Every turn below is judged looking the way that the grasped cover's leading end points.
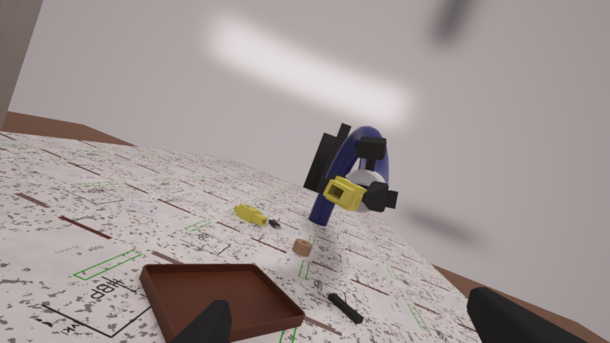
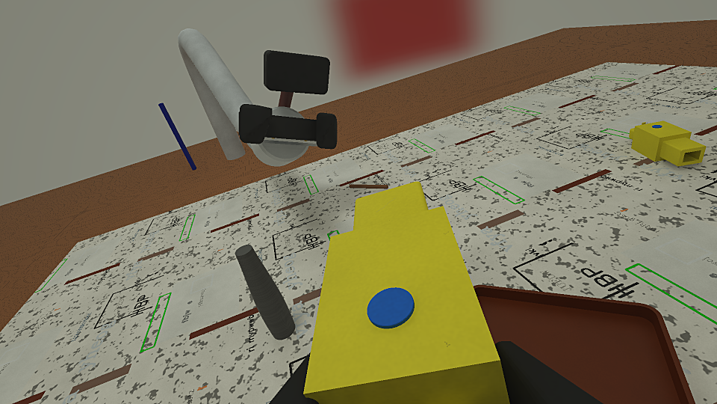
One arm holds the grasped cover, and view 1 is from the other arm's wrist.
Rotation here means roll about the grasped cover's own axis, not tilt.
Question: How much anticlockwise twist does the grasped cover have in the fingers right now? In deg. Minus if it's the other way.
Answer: +17
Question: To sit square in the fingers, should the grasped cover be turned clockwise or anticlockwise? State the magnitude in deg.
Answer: clockwise, 17 degrees
